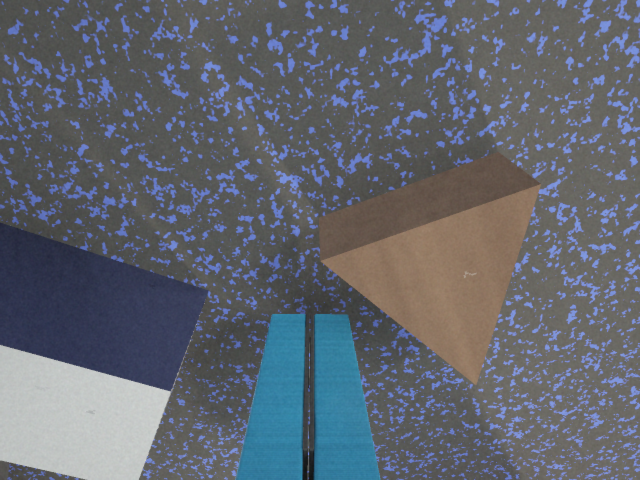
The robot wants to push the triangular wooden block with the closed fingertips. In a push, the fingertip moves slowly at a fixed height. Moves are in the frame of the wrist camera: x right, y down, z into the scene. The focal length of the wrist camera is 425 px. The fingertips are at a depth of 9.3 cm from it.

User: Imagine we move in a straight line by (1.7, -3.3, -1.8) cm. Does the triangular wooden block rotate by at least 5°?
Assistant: Yes.
